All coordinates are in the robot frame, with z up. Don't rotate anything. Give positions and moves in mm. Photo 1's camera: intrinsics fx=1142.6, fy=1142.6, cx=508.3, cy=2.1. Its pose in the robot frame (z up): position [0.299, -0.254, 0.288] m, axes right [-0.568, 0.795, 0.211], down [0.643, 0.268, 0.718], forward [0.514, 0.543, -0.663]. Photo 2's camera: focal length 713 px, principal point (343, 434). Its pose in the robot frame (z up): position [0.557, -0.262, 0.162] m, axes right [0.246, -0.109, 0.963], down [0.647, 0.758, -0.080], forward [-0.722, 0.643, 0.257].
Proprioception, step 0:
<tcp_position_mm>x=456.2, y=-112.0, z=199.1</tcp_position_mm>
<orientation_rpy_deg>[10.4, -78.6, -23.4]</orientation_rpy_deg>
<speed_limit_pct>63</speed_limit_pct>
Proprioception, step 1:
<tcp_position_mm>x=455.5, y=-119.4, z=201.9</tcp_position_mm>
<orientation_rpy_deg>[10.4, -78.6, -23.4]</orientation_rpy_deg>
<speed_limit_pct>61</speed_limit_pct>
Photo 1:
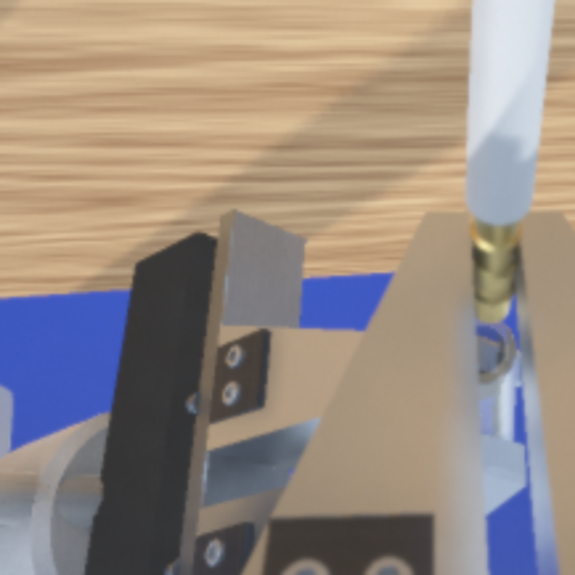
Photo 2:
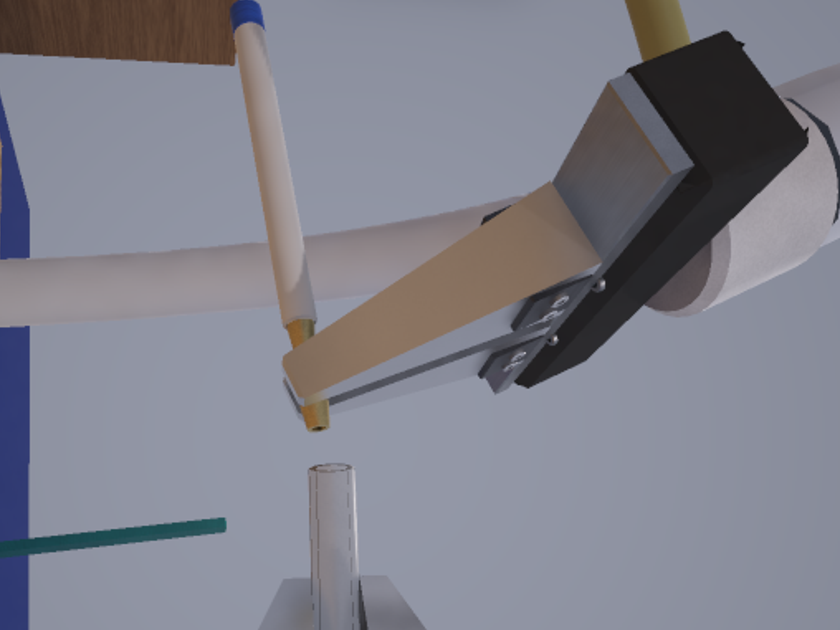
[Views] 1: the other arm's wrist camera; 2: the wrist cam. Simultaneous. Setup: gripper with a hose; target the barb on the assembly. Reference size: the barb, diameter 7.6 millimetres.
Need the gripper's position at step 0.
x=456.2, y=-112.0, z=199.1

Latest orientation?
[10.4, -78.6, -23.4]
